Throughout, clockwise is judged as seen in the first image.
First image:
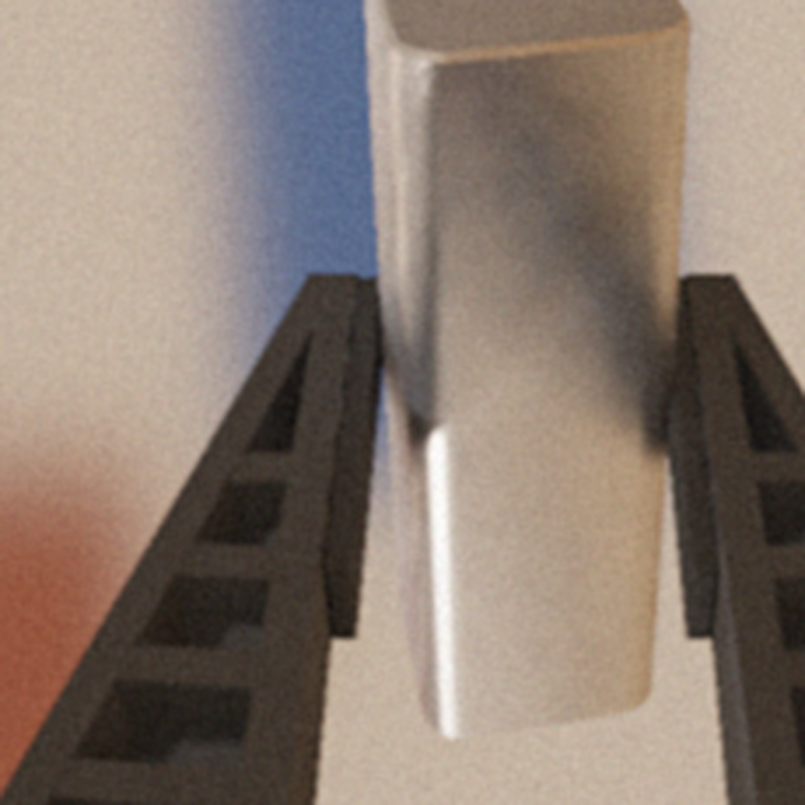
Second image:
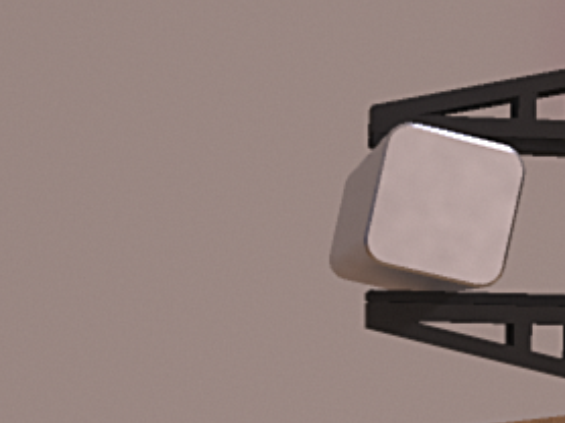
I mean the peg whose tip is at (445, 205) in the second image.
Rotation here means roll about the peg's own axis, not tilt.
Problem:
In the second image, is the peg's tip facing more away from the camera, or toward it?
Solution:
toward
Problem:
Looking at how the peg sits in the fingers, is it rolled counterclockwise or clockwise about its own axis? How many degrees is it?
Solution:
counterclockwise, 11 deg
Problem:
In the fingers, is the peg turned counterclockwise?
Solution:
yes
